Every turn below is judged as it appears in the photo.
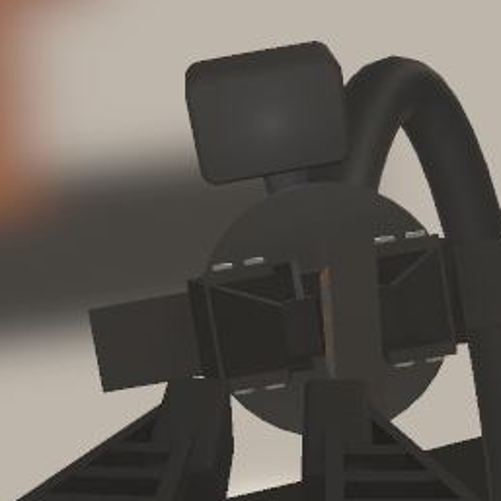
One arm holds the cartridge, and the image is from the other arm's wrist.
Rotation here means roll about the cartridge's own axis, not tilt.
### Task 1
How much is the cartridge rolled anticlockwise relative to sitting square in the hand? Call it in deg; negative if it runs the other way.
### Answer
-6

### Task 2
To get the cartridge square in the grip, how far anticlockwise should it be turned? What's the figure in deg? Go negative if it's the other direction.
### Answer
+6
